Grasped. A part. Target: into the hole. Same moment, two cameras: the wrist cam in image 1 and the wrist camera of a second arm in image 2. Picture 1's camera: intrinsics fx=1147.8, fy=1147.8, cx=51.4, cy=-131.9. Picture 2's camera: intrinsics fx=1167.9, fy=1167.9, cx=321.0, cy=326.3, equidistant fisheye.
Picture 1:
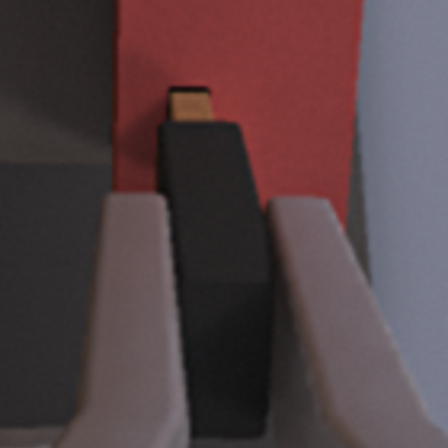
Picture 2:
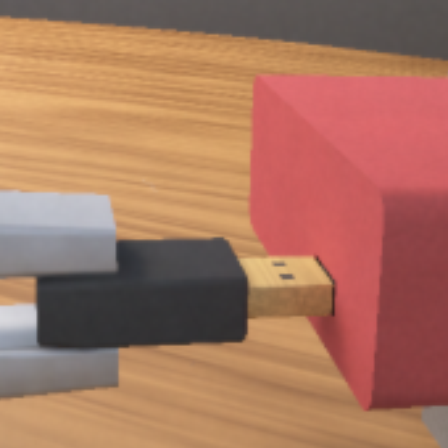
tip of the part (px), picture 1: (187, 136)
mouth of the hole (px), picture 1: (187, 134)
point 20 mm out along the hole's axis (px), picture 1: (201, 230)
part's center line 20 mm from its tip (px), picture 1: (203, 234)
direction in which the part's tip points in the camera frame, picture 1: [0.03, -0.29, 0.96]
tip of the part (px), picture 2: (322, 285)
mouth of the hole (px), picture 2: (324, 284)
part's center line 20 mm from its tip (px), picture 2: (177, 289)
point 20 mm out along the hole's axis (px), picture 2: (178, 289)
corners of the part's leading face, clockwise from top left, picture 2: (313, 255), (334, 284), (332, 316), (311, 285)
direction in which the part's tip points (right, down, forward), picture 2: [0.97, -0.04, 0.24]
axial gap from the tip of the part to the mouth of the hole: 0.2 mm
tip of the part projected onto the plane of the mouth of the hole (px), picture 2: (324, 284)
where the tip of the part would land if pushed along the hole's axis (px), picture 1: (187, 135)
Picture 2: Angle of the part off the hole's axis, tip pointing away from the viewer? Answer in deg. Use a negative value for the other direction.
1
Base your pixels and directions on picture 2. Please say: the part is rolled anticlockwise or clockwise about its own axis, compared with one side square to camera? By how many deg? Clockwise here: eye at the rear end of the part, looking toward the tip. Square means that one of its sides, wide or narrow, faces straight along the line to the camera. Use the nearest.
20° clockwise
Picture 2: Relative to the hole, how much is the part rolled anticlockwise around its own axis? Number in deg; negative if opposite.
0
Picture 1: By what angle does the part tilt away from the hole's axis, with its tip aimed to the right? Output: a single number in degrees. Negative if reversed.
0
